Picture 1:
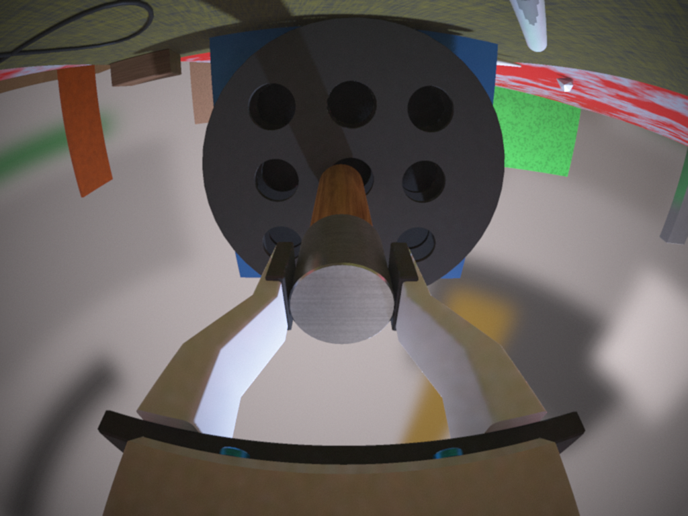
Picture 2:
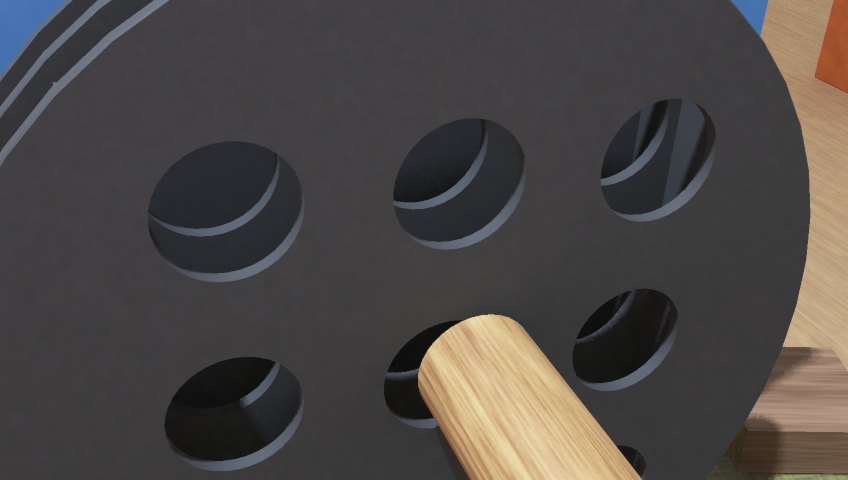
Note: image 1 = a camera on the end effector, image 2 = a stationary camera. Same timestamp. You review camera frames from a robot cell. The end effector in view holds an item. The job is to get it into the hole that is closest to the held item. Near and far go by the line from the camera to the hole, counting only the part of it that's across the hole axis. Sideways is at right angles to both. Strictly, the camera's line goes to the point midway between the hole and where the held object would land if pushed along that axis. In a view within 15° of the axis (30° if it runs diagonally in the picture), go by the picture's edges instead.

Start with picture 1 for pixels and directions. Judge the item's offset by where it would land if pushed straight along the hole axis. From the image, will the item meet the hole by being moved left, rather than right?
No

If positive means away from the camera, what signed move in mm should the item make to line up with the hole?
-2.8 mm

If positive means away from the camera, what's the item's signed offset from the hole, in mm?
+2.8 mm

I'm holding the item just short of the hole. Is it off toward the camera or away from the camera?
It's off away from the camera.
